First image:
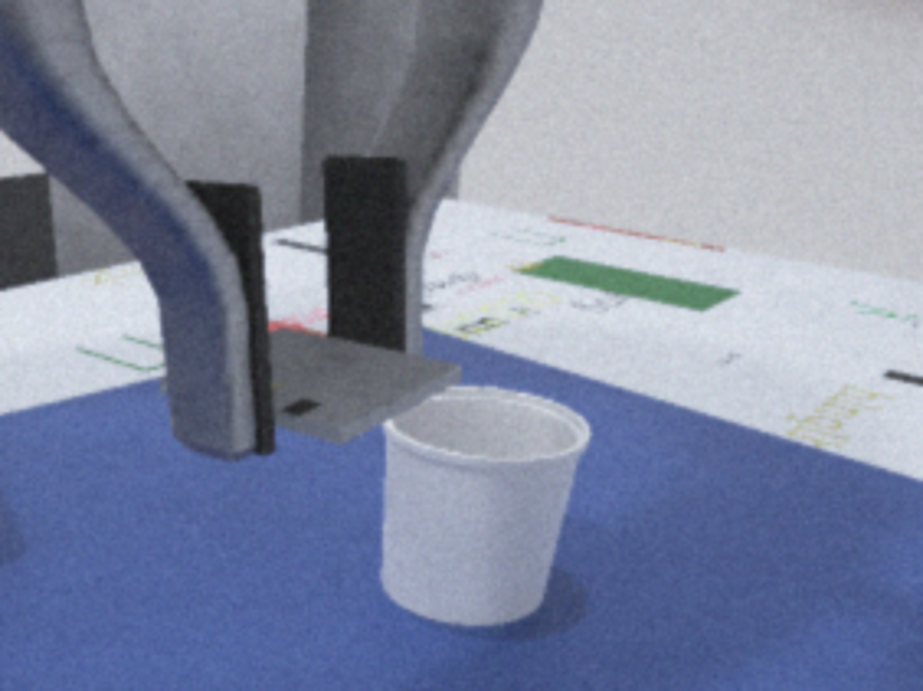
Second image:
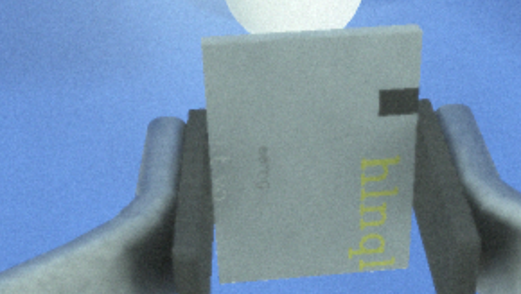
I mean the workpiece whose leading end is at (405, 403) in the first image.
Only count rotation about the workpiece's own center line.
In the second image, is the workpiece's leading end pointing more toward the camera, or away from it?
toward
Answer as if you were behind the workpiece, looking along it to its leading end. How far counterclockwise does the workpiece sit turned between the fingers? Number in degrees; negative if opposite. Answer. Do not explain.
-4
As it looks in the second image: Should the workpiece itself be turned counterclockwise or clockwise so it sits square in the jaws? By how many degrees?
4 degrees clockwise
